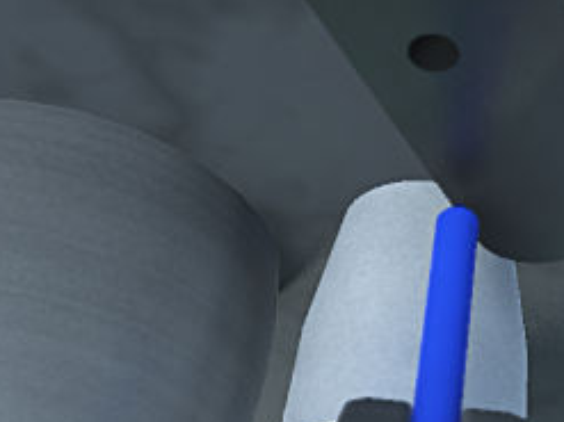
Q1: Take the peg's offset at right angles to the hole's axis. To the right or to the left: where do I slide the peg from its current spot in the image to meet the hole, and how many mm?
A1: To the left, 4.6 mm

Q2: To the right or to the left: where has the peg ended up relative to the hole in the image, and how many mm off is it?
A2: To the right, 4.6 mm

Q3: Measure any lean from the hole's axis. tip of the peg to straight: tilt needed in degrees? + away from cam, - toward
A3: -13.3°

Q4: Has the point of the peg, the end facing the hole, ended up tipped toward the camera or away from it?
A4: Away from it

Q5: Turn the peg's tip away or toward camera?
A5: toward

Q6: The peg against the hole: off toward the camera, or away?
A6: away

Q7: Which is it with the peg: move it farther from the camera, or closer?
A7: Move it closer to the camera, 22.8 mm.

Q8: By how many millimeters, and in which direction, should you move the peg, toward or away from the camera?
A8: 22.8 mm toward the camera
